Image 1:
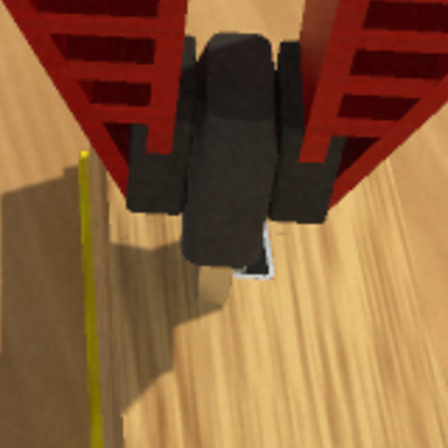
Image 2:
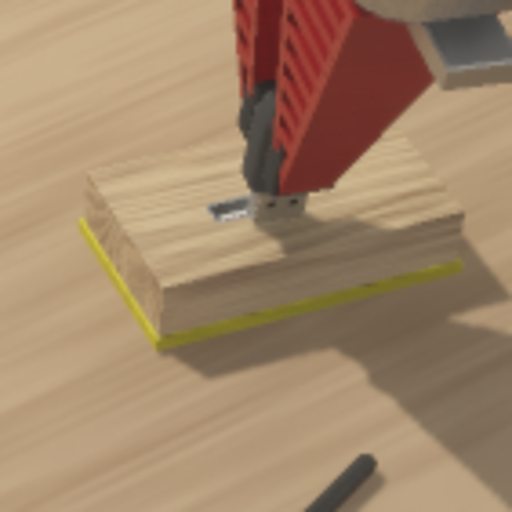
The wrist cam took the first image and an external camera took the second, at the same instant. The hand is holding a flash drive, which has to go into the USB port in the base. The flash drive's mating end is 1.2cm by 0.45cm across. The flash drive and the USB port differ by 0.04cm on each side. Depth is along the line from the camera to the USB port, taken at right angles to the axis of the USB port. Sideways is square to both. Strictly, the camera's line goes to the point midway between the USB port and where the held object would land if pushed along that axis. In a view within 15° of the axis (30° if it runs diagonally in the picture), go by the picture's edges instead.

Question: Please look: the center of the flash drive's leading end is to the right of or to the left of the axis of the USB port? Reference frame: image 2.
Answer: right
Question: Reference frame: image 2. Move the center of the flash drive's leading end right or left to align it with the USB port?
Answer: left
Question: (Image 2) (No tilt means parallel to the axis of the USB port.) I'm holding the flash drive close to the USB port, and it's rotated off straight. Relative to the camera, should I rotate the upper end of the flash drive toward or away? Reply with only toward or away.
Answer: away
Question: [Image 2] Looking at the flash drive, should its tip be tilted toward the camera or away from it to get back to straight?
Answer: toward
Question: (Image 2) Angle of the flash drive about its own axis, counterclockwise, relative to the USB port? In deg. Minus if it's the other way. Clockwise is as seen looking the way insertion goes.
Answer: -6
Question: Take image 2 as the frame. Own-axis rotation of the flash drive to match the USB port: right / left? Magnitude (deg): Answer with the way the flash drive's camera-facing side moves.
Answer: 6° right
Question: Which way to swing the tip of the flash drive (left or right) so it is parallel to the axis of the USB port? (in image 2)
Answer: right
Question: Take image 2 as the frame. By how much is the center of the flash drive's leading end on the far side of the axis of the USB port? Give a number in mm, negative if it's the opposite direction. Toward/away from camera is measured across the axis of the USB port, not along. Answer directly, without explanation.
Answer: -1.7
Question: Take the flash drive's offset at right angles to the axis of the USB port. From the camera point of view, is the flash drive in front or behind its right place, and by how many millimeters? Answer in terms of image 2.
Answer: In front, 1.7 mm
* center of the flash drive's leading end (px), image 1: [211, 267]
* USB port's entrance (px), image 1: [244, 237]
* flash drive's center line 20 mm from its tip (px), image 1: [225, 171]
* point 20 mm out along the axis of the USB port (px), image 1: [279, 138]
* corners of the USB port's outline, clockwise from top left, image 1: [221, 201], [258, 203], [269, 275], [231, 273]
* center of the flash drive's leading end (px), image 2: [274, 214]
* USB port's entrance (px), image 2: [239, 207]
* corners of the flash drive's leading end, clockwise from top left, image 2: [245, 210], [296, 203], [303, 217], [252, 224]
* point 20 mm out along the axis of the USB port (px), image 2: [246, 138]
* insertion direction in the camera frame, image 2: [0.01, 0.75, 0.66]
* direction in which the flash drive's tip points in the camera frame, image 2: [-0.06, 0.68, 0.73]
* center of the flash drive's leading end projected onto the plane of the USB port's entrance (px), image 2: [274, 216]
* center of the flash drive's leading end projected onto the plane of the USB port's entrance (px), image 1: [210, 270]
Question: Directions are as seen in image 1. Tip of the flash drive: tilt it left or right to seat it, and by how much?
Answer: Left by 6°
